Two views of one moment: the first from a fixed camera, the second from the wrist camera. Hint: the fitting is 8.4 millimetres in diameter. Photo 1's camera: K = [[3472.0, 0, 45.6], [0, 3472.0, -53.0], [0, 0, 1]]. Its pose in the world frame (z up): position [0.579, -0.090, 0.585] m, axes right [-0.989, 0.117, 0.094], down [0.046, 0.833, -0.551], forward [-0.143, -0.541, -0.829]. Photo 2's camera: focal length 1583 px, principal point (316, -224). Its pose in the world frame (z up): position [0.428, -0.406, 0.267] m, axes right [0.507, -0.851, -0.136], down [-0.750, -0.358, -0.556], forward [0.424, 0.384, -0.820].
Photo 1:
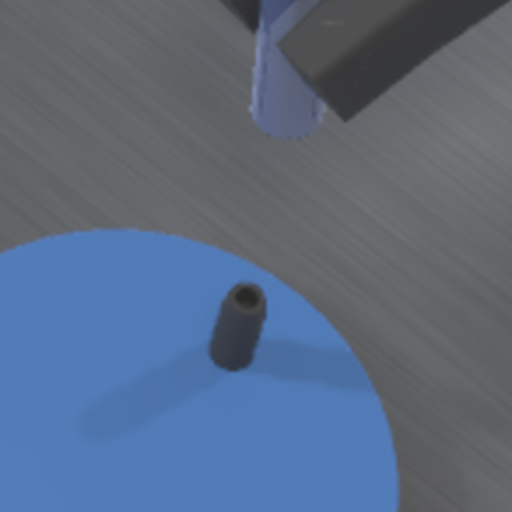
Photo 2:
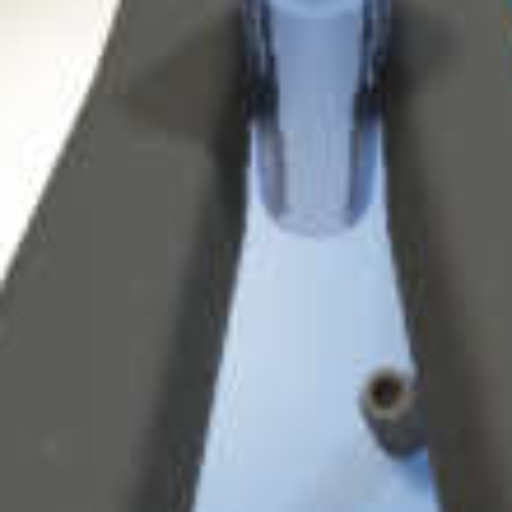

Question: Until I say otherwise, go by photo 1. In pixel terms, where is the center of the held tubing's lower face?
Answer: (287, 111)
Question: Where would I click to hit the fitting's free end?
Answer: (247, 298)
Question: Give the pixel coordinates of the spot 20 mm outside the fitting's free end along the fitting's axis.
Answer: (264, 243)
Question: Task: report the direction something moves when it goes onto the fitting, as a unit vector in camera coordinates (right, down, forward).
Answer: [-0.09, 0.55, 0.83]
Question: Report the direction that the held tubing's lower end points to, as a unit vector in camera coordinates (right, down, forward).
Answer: [-0.01, 0.64, 0.77]
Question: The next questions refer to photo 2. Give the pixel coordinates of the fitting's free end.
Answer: (386, 393)
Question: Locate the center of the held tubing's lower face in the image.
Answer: (316, 182)
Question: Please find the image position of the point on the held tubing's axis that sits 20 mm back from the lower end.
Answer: (316, 101)
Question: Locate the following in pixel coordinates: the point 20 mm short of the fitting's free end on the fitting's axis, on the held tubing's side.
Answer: (370, 354)
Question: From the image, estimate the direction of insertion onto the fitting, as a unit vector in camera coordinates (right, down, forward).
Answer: [0.14, 0.56, 0.82]
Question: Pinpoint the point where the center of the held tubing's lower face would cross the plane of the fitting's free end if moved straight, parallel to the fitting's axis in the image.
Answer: (386, 359)
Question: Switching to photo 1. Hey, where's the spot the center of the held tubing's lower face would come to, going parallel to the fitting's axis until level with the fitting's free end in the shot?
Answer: (228, 310)
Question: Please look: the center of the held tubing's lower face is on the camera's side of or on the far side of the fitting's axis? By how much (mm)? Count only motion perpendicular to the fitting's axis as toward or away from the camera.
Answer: 3 mm to the camera's side
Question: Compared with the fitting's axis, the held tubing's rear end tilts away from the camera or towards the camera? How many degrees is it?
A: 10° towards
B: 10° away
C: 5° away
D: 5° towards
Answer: C
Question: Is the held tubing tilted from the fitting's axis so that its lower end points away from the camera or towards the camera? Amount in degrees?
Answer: 5° towards
